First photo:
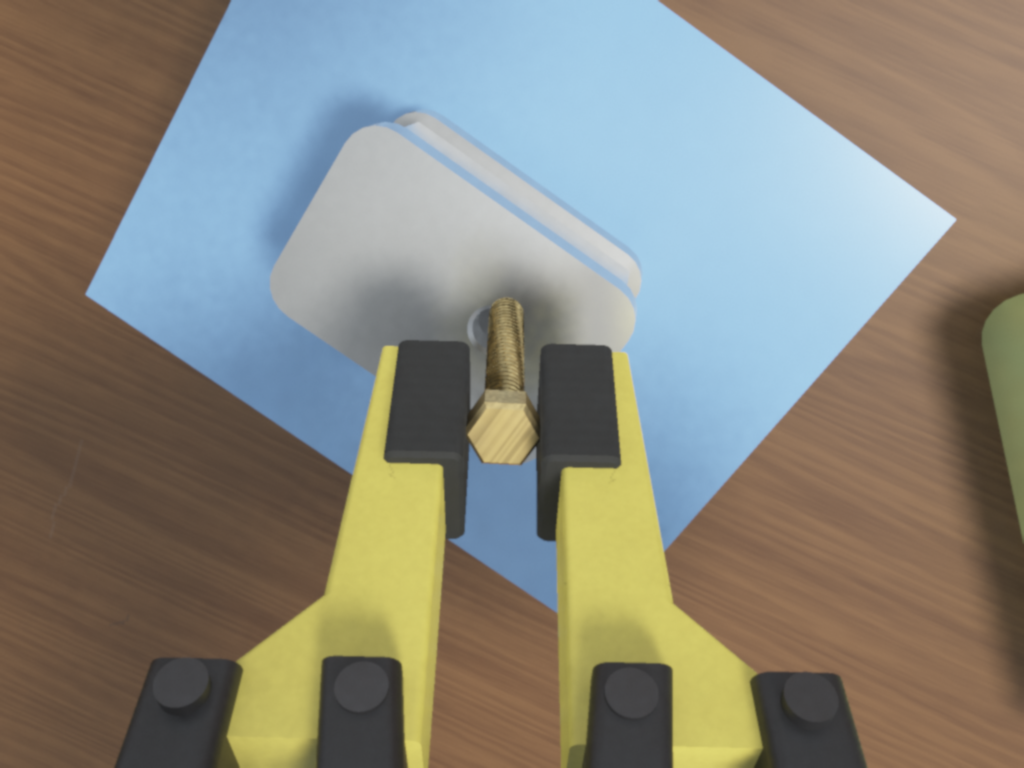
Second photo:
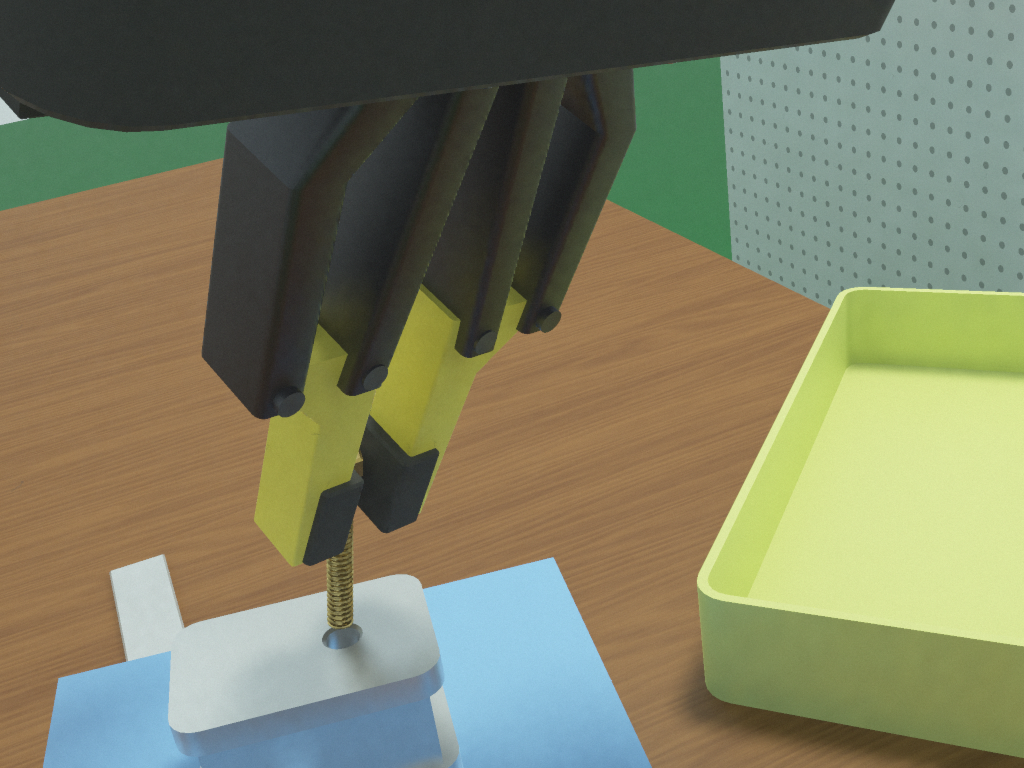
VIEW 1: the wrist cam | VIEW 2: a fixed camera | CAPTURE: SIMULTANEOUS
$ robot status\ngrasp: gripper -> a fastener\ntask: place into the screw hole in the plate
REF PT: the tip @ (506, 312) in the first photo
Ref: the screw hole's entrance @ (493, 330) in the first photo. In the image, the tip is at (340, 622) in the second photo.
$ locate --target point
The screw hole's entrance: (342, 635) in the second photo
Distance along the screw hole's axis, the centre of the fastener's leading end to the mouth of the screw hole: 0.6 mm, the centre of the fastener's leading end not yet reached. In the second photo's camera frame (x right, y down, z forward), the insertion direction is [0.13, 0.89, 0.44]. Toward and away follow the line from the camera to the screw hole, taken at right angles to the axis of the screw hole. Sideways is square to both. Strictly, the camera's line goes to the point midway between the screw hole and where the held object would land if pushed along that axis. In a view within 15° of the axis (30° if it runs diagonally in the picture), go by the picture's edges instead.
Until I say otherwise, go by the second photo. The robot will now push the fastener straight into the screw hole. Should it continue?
Not yet. Swing the fastener's back end 11 degrees left, pivoting on its tip. Shift the fastener 4 mm towards the camera. Then slide it straight in.

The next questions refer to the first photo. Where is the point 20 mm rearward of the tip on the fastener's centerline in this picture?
(504, 374)

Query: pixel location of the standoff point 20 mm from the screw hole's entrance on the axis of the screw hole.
(465, 376)

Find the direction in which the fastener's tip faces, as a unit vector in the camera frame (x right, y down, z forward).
[0.00, -0.45, 0.89]

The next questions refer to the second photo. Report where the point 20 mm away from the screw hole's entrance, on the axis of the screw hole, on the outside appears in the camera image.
(320, 546)

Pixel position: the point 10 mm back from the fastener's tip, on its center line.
(340, 577)

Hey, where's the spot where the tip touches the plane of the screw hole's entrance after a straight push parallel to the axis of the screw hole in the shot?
(340, 624)

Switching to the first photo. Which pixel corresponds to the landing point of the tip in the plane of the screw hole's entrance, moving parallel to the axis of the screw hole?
(507, 311)

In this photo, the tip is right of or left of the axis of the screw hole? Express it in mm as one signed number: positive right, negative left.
0
